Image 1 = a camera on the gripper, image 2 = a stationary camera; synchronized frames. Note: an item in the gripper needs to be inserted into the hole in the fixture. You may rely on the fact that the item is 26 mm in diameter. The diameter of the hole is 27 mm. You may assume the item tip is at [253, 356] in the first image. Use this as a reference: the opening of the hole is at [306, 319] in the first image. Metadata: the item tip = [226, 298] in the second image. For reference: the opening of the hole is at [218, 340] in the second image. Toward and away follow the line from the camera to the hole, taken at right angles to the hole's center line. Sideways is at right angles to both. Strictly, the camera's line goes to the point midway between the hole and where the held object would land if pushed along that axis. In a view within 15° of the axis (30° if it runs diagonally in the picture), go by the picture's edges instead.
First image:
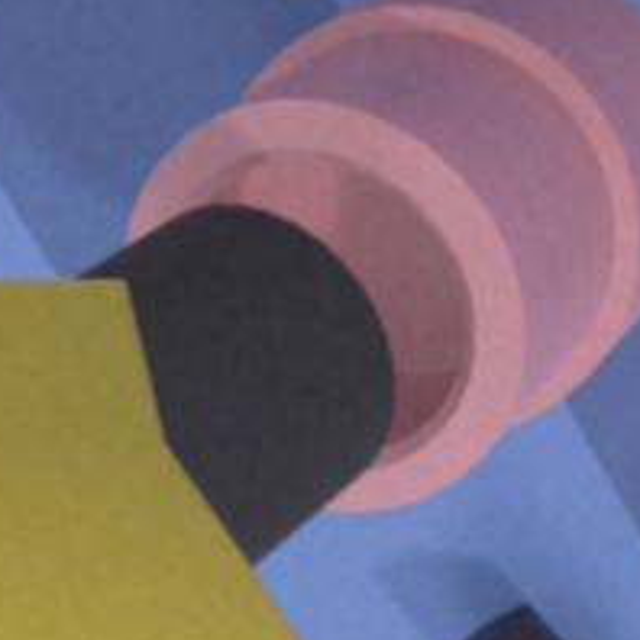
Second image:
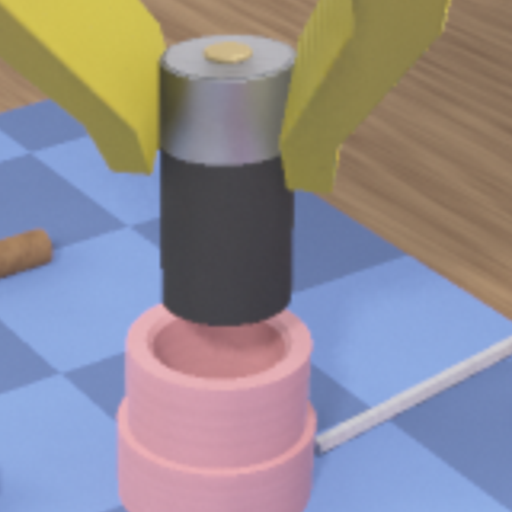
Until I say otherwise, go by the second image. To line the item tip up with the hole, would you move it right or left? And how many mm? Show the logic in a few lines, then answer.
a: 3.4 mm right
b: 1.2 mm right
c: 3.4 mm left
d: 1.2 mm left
Tip at [226, 298], hole at [218, 340]
Gap along the axis ≈ 10.0 mm
Pushed straight in, it lands at [224, 341]
Its miss has a component of 5.8 px right
Scale that way ≈ 4.94 px/mm
Offset = 5.8 / 4.94 = 1.2 mm
Answer: d

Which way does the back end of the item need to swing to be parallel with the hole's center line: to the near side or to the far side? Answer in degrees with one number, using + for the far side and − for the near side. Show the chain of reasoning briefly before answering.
Tip at [226, 298]
50 mm back along its center line: [227, 56]
If it were straight, that would be at [235, 64]
The difference has a component of 9.3 px to the far side
At about 2.23 px/mm, that's 9.3 / 2.23 = 4.2 mm
Its back end leans asin(4.2 / 50) = 5° that way, so its tip points to the near side
Answer: -5

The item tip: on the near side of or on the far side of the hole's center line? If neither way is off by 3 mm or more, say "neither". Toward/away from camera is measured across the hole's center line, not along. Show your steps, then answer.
The second image: tip at [226, 298], hole at [218, 340]
The first image: tip at [253, 356], hole at [306, 319]
Let g be the gap along the axis, d the offset away from the second image's camera, and s the offset to the right in the second image
s ≈ 1.2 mm
In the second image it looks 8.2 mm out along the axis: 0.85 g + 0.52 d = 8.2
In the first image it looks -0.4 mm across the axis (down is positive): -0.72 d - 0.69 s = -0.4
Solving: g = 10.0 mm, d = -0.6 mm
Answer: neither

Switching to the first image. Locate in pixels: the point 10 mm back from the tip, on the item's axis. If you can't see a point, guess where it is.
[179, 410]

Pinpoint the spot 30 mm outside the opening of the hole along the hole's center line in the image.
[110, 480]

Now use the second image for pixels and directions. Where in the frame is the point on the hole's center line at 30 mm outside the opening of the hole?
[223, 208]

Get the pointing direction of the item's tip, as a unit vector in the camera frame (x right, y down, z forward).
[0.06, 0.84, 0.54]

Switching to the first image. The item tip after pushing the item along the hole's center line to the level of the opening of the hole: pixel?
[313, 308]

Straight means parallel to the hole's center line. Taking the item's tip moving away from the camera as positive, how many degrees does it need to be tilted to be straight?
4°
